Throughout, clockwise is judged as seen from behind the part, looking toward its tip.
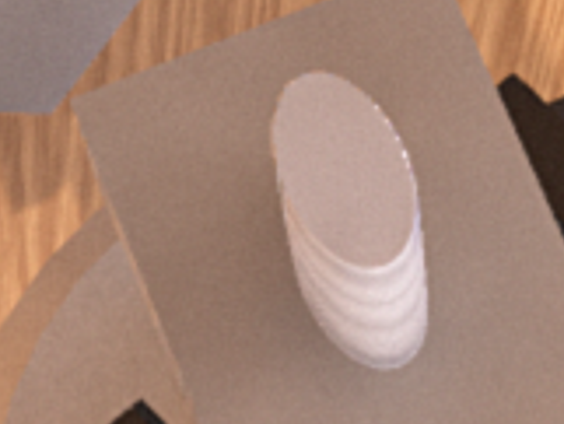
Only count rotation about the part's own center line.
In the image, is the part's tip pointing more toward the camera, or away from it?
toward

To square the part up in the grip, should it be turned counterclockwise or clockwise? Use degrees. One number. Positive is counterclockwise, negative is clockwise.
-20
